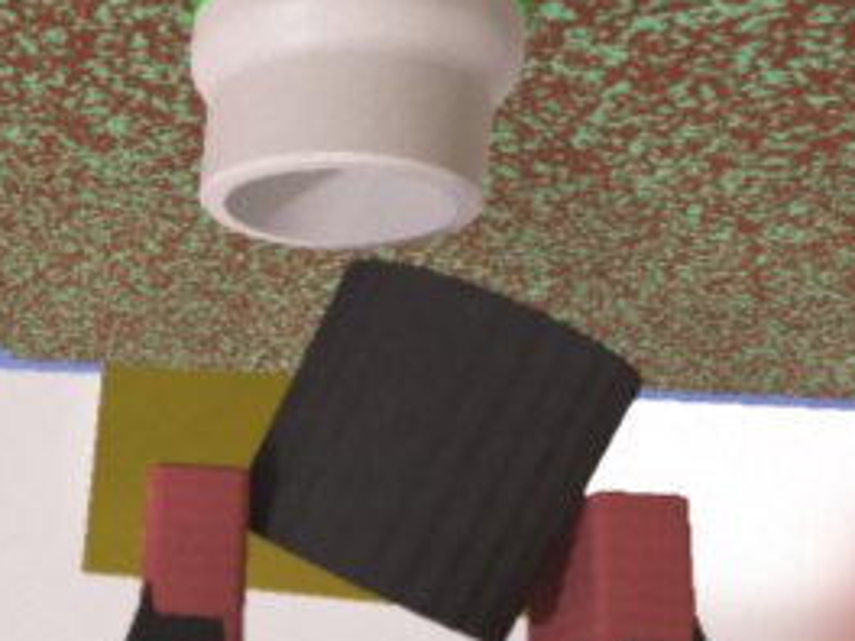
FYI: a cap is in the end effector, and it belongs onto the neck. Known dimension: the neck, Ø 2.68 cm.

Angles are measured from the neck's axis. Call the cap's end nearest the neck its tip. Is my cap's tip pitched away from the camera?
No.

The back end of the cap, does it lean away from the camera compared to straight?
Yes

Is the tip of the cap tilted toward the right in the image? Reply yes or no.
yes

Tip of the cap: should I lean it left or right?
Left.

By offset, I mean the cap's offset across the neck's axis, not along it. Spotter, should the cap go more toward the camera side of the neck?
Yes

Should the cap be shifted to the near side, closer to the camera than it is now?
Yes

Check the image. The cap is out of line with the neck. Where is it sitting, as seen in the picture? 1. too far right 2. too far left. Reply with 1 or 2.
1
